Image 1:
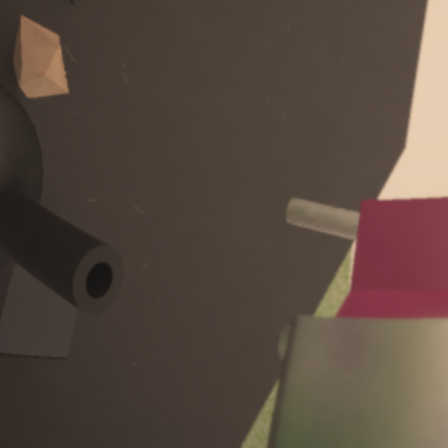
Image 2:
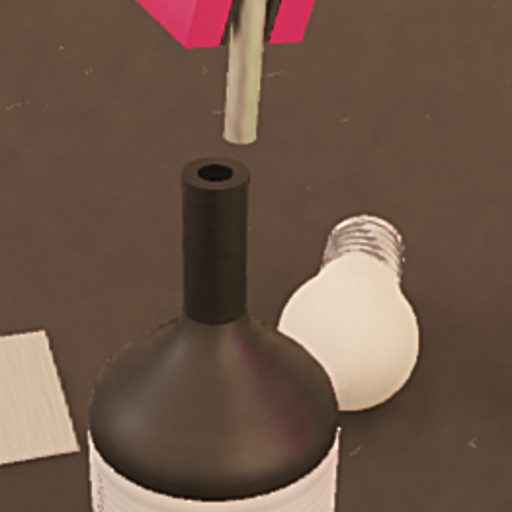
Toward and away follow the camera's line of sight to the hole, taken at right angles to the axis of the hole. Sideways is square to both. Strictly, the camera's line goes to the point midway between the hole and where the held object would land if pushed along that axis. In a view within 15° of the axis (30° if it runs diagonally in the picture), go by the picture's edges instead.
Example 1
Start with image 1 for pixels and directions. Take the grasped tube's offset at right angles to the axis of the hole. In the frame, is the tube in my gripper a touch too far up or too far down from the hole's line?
up

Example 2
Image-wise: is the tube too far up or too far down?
Too far up

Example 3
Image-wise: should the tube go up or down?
Down

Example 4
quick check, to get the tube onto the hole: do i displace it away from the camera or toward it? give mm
toward the camera, 19 mm

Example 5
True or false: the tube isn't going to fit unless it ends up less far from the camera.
True

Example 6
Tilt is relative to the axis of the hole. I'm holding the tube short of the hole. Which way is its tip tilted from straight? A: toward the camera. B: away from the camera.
B

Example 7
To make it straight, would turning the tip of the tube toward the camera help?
Yes
